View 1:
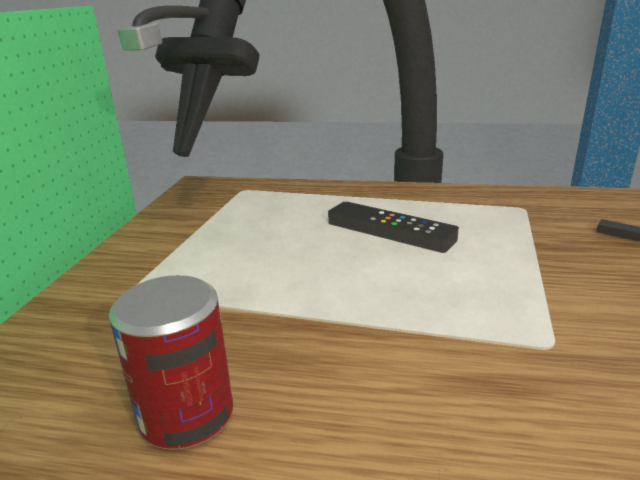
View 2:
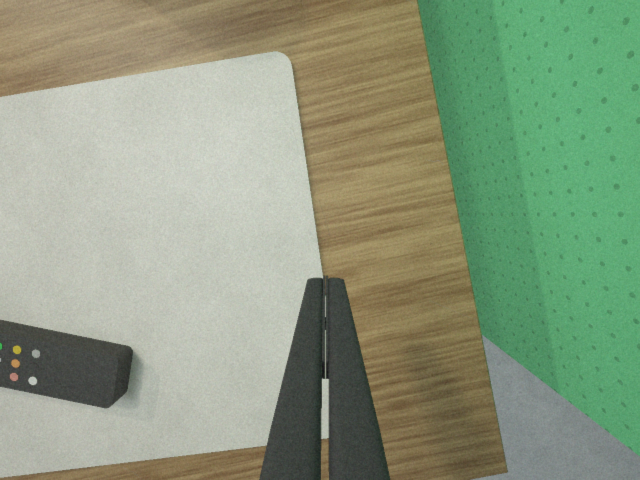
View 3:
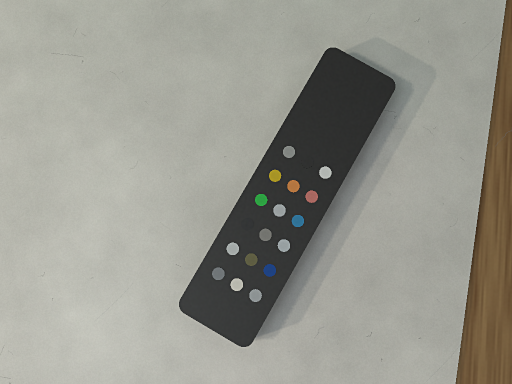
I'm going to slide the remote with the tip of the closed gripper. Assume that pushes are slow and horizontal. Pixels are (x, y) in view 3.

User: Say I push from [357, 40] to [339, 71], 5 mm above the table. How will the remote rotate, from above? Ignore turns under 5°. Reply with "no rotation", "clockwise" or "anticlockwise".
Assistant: no rotation
